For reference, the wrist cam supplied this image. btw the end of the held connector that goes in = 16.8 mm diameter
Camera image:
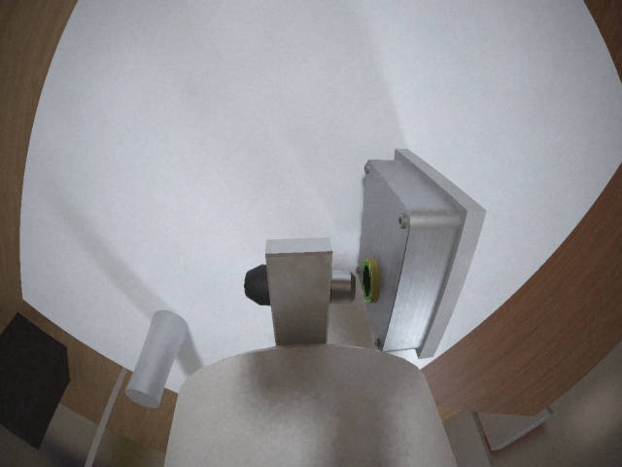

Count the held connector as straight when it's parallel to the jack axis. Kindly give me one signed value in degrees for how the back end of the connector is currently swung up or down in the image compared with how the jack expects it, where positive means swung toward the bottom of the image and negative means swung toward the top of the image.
-3°
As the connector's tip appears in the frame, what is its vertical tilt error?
Tip tilted down
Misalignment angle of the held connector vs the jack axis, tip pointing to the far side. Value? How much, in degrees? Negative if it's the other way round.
-6
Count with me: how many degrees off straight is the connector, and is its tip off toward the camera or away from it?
6 degrees, toward the camera.
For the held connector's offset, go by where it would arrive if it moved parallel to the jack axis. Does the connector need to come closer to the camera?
No.
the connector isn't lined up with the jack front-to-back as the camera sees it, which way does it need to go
back, away from the camera
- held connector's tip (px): [354, 287]
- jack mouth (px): [366, 280]
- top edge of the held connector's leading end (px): [354, 276]
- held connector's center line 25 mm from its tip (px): [304, 286]
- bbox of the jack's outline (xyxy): [363, 264, 370, 296]
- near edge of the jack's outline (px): [370, 280]
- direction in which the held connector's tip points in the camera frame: [1.00, 0.02, -0.08]
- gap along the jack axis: 8.5 mm
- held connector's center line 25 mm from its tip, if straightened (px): [303, 289]
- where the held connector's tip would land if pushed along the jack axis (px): [371, 287]
